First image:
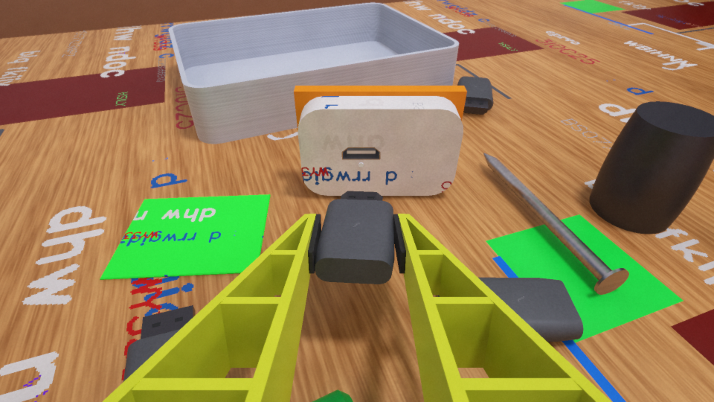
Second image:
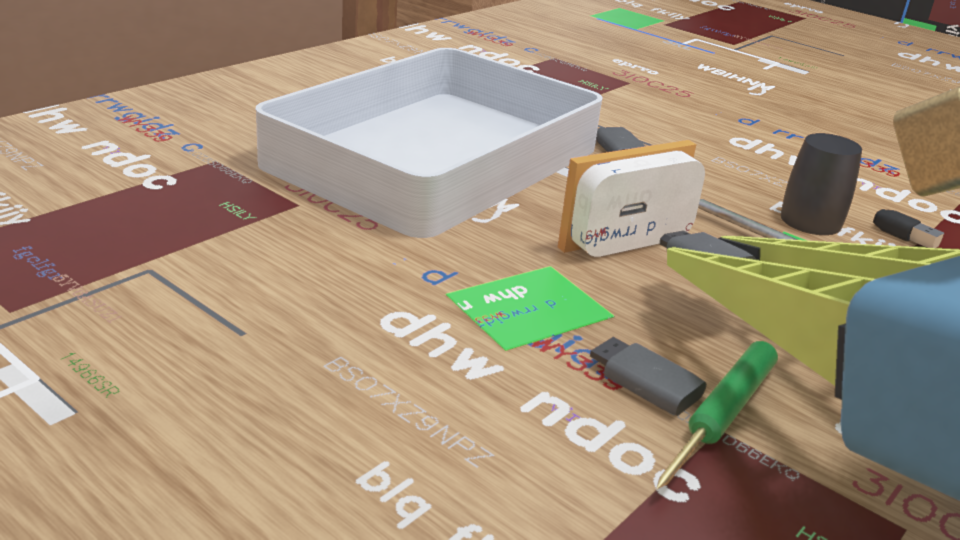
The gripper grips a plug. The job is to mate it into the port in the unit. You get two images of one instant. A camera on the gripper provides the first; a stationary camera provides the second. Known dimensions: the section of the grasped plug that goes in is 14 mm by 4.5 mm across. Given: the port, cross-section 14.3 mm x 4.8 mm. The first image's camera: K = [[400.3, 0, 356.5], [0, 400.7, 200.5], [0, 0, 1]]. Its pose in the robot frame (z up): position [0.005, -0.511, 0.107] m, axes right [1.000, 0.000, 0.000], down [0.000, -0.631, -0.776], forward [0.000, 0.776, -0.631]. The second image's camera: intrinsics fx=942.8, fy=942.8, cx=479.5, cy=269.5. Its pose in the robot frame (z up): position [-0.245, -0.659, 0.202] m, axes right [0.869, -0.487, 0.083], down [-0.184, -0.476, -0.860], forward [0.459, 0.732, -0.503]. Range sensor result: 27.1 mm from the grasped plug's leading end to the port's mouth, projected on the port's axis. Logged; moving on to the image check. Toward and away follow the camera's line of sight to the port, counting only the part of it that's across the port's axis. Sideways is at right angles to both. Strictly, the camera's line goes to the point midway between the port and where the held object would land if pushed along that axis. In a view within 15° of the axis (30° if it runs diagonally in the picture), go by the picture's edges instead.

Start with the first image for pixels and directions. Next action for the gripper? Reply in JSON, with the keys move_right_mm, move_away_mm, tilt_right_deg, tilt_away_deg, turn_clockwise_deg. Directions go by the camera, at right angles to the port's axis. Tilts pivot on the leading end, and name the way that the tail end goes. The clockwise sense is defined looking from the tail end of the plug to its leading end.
{"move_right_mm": -0.1, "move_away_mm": -0.1, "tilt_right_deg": 4, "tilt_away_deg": 10, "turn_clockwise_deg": 0}
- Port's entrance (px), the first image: (361, 153)
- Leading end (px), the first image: (362, 197)
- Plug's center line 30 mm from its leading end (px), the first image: (355, 249)
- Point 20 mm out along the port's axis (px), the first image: (361, 184)
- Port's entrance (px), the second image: (633, 208)
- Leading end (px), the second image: (673, 237)
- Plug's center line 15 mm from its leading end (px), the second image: (695, 248)
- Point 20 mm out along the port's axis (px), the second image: (662, 229)
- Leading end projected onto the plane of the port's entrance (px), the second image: (633, 209)
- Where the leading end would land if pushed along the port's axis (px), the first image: (361, 153)
